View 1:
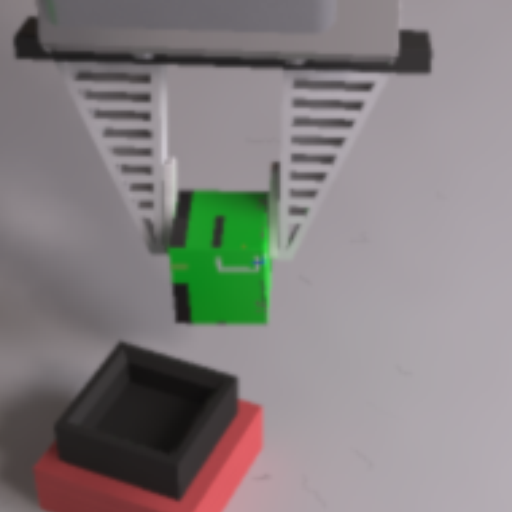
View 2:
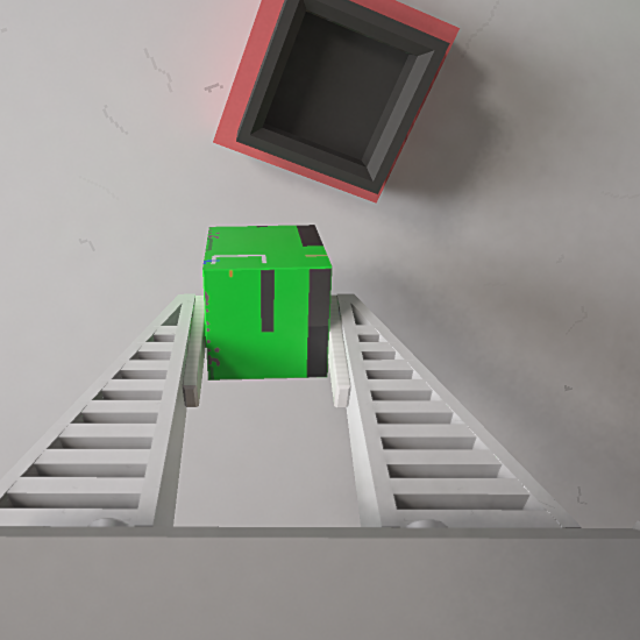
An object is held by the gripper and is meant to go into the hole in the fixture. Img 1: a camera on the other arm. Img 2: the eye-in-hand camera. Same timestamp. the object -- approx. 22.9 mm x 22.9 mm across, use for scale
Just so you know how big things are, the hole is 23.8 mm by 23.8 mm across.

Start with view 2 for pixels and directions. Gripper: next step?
Turn the object 21° clockwise, as seen from its back end. Shift the object 25.6 mm to the right and 33.0 mm nearer to the camera. Then slide it straight in.
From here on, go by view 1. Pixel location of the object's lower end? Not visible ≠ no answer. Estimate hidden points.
[224, 294]
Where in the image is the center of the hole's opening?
[147, 400]
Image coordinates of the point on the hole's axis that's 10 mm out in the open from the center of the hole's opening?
[144, 369]
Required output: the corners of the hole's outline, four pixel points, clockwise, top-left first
[126, 355], [214, 382], [169, 448], [78, 418]
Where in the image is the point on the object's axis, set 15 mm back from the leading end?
[221, 249]
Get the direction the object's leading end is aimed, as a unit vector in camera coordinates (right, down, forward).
[0.04, 0.73, 0.68]
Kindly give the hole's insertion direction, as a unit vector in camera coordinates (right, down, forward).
[0.01, 0.75, 0.66]
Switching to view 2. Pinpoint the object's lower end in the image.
[262, 274]
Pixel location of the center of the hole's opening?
[339, 93]
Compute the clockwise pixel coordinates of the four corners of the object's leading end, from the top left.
[209, 226], [314, 224], [312, 318], [213, 320]
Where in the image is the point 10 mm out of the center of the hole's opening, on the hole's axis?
[347, 100]
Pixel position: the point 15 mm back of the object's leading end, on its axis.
[265, 303]
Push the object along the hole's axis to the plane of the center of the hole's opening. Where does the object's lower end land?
[262, 272]
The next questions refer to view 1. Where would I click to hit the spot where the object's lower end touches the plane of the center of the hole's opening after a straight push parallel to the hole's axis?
[225, 296]
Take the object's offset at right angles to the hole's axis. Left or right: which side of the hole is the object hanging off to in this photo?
right
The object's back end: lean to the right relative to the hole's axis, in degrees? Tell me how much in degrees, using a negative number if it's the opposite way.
-2
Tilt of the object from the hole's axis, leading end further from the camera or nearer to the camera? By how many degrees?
Further, 1°
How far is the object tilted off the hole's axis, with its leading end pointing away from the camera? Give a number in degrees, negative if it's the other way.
+1
